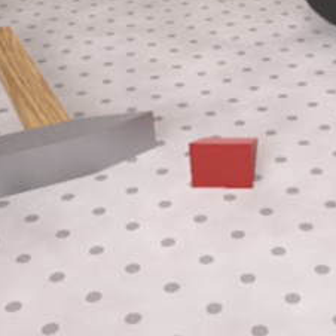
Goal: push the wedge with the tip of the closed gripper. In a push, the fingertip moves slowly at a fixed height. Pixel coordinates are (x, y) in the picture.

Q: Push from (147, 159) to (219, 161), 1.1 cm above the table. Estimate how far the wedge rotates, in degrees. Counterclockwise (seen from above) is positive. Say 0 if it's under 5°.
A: 27
